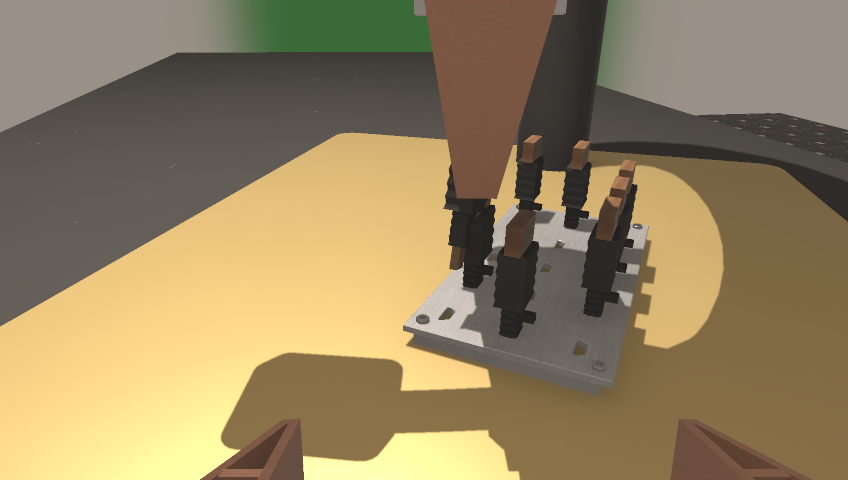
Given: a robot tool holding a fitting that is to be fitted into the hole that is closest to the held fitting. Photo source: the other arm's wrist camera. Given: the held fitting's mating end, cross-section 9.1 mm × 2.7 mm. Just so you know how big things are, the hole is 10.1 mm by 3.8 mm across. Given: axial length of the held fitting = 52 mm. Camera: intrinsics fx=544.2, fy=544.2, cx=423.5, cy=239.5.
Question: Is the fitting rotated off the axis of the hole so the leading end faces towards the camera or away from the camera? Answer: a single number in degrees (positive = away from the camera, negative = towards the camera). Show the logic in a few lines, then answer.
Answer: If it were straight, the fitting would be seen about 63° from end-on
It's seen about 77° from end-on
Its tail end leans 77 - 63 = 14° away from the camera, so its leading end points towards the camera
So: -14

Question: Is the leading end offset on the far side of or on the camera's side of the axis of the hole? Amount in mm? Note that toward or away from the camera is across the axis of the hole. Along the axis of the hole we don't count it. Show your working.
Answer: Leading end at (456, 268), hole at (447, 313)
Gap along the axis ≈ 21.3 mm
Pushed straight in, it lands at (454, 318)
Its miss has a component of 4.6 px towards the camera
Scale that way ≈ 1.42 px/mm
Offset = 4.6 / 1.42 = 3.2 mm
So: 3.2 mm to the camera's side

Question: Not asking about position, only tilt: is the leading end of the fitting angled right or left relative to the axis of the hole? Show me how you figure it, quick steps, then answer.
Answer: Leading end at (456, 268)
20 mm back along its center line: (464, 213)
If it were straight, that would be at (459, 216)
The difference has a component of 5.6 px right
At about 2.88 px/mm, that's 5.6 / 2.88 = 1.9 mm
Its tail end leans asin(1.9 / 20) = 5° that way, so its leading end points left
So: Left

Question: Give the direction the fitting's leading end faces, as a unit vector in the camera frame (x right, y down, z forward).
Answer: [-0.13, 0.97, 0.19]

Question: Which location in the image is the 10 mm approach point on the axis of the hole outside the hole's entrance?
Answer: (448, 290)

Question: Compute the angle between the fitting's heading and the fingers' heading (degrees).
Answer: 18
